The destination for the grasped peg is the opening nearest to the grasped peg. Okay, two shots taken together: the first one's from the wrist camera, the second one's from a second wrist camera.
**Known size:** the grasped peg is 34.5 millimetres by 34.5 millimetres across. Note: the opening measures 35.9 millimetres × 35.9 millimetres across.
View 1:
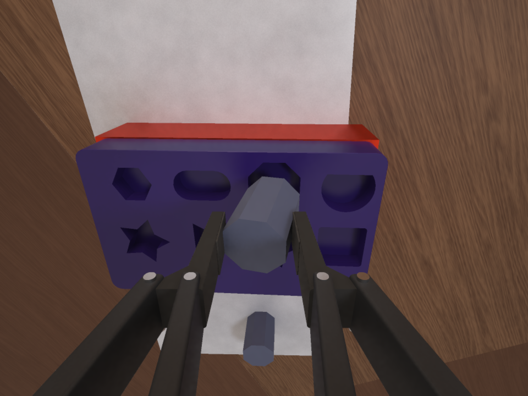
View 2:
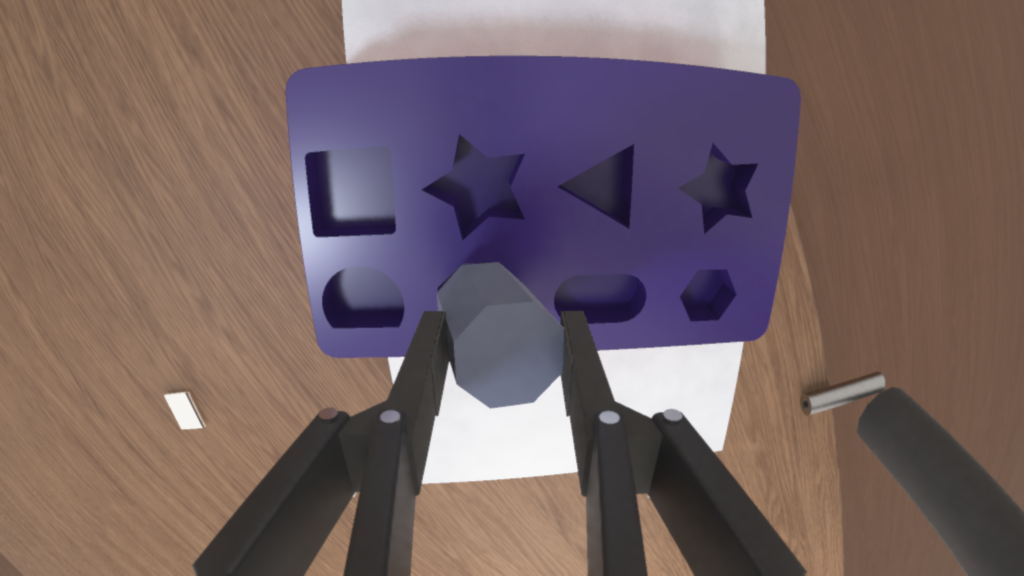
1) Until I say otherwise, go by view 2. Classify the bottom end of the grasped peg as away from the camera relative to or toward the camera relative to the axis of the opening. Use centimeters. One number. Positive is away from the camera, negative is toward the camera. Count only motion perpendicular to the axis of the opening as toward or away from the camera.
-0.42

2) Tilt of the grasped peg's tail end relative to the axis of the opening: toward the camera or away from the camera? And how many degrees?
5.3 degrees toward

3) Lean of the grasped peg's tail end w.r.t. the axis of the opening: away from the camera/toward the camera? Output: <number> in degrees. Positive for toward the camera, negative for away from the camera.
5.3

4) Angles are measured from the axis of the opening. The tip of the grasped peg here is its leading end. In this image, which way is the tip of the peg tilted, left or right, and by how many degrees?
Left, 10.4 degrees
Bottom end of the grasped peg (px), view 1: (273, 200)
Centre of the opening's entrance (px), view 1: (274, 187)
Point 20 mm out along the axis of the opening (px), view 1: (273, 200)
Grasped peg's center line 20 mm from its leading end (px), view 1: (266, 217)
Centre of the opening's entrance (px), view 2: (481, 303)
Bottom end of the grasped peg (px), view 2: (481, 306)
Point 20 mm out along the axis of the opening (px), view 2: (482, 324)
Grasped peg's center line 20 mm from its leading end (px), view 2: (492, 324)
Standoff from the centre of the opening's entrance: 1.24 cm
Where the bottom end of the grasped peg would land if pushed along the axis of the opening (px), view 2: (481, 293)
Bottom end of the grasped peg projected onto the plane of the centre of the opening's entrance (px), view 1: (273, 192)

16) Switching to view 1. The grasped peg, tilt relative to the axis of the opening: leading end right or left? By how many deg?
10.2 degrees right

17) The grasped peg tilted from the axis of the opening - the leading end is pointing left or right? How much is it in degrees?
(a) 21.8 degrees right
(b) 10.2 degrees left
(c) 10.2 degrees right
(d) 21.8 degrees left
c
